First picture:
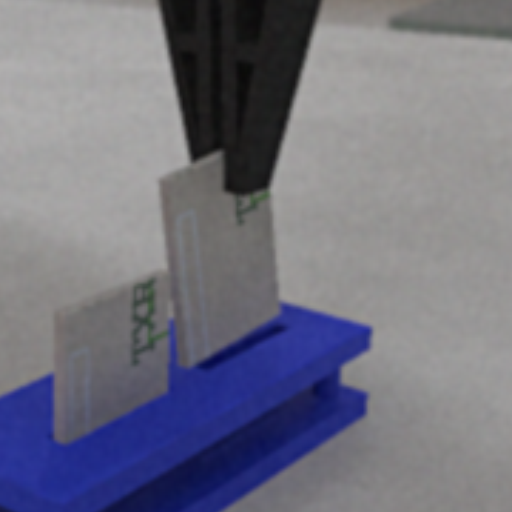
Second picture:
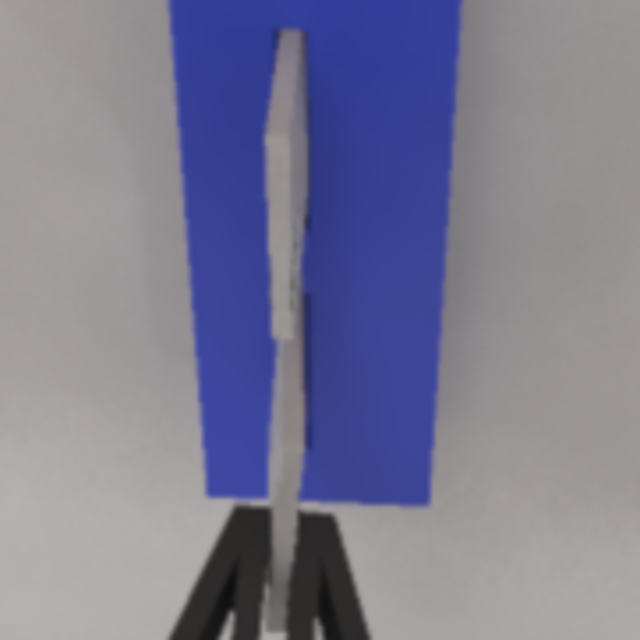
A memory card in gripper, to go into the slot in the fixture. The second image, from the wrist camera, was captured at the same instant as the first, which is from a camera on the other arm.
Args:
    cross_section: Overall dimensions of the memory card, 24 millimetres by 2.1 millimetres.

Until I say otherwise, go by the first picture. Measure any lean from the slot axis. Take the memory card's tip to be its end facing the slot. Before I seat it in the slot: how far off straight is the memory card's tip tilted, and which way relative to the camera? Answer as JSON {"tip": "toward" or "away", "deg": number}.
{"tip": "away", "deg": 4}
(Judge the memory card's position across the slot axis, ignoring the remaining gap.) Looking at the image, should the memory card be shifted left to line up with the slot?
No
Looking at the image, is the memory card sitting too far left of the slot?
Yes
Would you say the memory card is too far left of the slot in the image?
Yes
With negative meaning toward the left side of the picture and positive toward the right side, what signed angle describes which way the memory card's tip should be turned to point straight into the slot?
-7°
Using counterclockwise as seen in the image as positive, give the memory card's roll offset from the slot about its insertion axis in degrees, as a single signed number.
-5
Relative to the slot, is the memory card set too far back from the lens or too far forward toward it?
Too far forward toward the lens, 5 mm.
